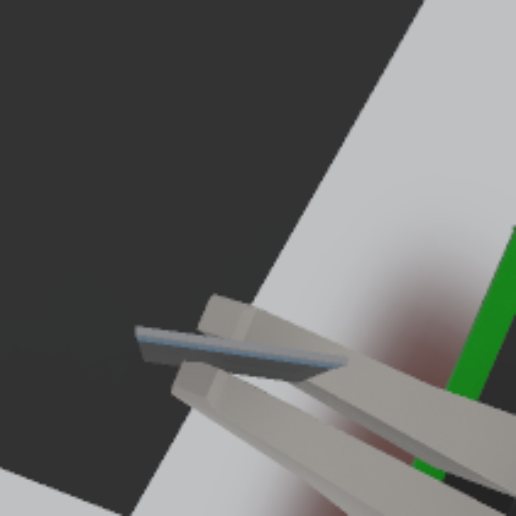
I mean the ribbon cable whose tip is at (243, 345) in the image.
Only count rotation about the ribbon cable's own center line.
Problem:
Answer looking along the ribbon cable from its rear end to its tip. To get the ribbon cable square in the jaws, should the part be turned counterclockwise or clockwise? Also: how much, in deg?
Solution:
counterclockwise, 16°

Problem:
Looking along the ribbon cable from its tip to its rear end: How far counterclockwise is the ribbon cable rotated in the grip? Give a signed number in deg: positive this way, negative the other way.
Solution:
16
